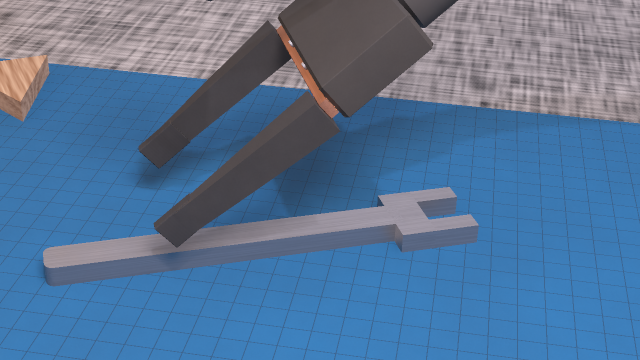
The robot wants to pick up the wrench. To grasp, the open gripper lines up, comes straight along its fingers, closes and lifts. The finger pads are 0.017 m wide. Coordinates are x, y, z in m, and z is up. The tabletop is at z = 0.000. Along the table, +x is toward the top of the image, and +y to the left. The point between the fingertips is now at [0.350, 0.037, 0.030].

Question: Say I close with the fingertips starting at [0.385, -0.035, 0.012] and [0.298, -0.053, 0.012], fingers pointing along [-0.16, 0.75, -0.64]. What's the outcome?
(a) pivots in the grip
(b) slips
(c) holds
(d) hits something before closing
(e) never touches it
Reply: c
